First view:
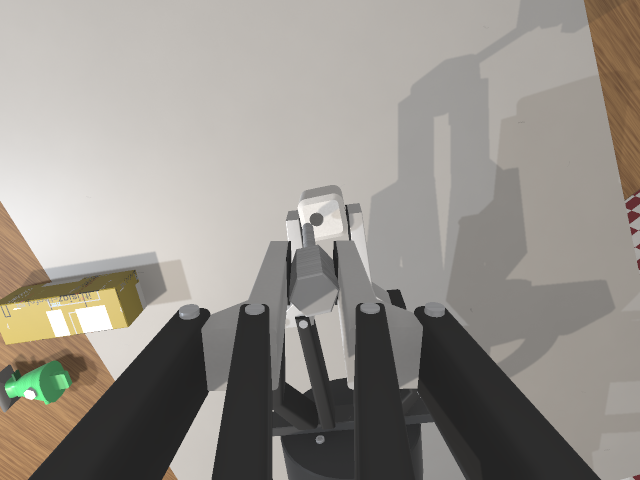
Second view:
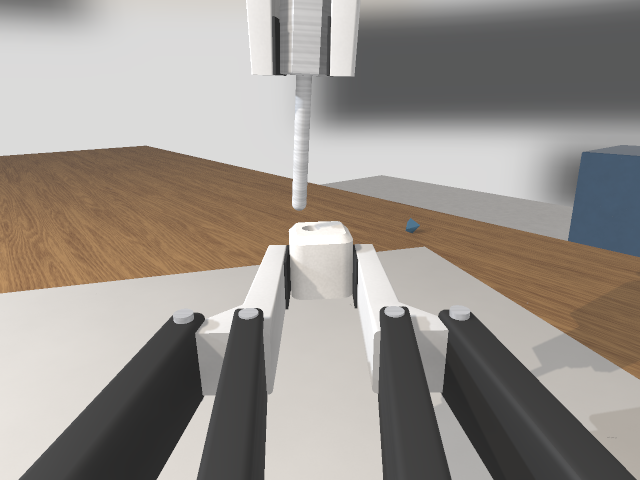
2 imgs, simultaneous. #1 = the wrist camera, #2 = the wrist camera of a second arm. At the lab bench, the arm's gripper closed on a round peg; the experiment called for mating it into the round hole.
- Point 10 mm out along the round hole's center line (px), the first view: [316, 225]
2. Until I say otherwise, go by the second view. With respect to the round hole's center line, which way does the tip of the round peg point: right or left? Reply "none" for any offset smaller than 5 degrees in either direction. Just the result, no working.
none
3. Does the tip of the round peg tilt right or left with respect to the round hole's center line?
Left
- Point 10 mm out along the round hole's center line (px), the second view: [310, 199]
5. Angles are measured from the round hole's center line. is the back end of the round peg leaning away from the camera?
no
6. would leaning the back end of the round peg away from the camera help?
yes
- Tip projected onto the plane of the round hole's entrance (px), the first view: [308, 222]
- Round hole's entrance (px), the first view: [316, 219]
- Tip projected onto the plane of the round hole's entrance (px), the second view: [299, 229]
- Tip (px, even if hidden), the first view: [307, 226]
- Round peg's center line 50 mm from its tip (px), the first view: [312, 271]
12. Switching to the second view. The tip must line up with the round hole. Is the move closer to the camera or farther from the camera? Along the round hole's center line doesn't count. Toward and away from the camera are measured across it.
Farther
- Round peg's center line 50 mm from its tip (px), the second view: [305, 50]
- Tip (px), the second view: [298, 210]
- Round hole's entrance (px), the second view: [311, 228]
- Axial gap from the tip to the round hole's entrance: 7 mm
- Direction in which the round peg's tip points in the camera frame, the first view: [-0.06, -0.34, 0.94]
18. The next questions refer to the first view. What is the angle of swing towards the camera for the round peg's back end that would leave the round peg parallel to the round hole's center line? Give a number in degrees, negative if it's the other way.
+0.6
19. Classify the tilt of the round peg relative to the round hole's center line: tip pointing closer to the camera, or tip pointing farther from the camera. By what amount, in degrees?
Closer, 0.6 degrees
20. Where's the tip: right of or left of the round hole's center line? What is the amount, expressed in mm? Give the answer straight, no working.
Left, 4 mm
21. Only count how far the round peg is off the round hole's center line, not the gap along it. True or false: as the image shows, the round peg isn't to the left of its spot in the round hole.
False
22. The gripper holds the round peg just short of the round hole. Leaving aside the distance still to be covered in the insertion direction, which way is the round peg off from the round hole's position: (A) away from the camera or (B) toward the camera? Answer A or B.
A
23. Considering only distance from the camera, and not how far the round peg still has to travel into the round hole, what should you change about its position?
Move it closer to the camera
